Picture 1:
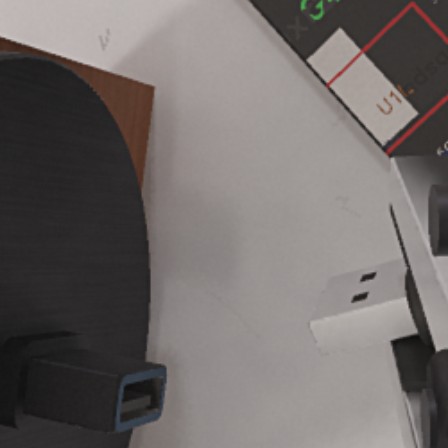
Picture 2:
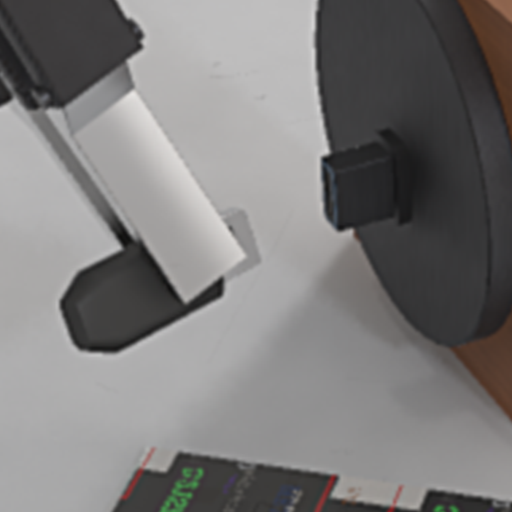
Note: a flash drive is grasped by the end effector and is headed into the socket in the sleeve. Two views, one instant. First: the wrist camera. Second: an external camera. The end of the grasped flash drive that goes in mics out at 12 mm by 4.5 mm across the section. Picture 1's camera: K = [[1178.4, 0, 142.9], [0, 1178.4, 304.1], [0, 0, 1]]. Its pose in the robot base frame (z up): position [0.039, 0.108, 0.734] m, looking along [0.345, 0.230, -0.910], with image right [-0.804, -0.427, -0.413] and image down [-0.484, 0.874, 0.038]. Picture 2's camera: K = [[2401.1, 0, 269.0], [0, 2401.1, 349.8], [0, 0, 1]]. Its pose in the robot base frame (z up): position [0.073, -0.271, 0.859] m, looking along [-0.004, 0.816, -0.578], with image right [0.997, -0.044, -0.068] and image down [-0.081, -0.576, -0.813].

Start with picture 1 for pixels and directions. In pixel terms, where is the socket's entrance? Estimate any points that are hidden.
(141, 398)
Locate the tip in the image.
(324, 316)
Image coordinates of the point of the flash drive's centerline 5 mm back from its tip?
(365, 305)
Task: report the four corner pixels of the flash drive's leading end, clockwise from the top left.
(328, 277), (341, 309), (321, 357), (306, 323)
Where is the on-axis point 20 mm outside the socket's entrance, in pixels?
(288, 429)
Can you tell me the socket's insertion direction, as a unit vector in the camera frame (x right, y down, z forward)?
[-0.90, -0.16, 0.40]
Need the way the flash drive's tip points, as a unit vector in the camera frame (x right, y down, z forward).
[-0.85, 0.24, 0.47]
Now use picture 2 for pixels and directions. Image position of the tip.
(246, 234)
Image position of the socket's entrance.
(328, 194)
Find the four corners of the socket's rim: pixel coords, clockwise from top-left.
(322, 163), (332, 174), (335, 225), (325, 214)
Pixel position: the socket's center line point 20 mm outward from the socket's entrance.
(239, 219)
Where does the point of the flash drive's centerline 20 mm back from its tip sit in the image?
(173, 272)
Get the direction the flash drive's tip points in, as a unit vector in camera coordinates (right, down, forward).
[0.70, -0.40, 0.59]
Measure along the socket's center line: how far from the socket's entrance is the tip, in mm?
24.1 mm
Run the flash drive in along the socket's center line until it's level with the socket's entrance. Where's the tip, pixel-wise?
(357, 203)
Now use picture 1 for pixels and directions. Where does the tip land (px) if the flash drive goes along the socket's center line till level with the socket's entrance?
(136, 284)
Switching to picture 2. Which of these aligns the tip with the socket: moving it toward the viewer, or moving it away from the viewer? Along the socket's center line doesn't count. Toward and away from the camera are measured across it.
Away
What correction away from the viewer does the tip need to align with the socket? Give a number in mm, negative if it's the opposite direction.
15.9
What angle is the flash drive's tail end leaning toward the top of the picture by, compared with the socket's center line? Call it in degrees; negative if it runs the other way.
-9
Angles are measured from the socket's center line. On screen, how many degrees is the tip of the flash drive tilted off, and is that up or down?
9°, up
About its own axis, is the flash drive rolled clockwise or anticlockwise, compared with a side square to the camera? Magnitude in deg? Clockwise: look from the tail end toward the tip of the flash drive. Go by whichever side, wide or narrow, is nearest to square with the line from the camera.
15° clockwise
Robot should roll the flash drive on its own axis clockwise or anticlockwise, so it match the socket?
clockwise
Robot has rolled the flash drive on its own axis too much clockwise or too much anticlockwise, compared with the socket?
anticlockwise
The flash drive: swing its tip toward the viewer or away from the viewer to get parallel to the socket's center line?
Toward
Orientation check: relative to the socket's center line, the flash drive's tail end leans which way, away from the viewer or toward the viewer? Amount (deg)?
21° toward
